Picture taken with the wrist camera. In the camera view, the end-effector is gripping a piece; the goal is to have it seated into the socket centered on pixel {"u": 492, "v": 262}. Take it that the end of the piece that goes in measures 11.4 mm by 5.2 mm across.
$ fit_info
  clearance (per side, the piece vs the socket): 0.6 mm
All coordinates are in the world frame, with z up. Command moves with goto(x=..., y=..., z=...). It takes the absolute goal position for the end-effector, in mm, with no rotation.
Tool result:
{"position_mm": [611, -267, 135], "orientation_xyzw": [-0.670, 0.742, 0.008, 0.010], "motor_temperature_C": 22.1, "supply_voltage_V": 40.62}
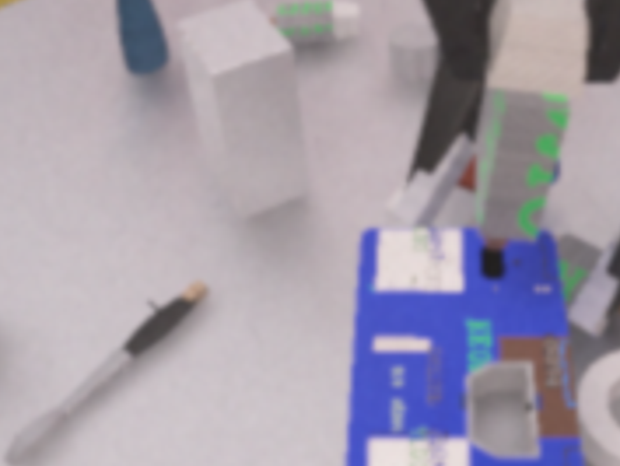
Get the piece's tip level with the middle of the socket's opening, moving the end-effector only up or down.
goto(x=611, y=-267, z=107)
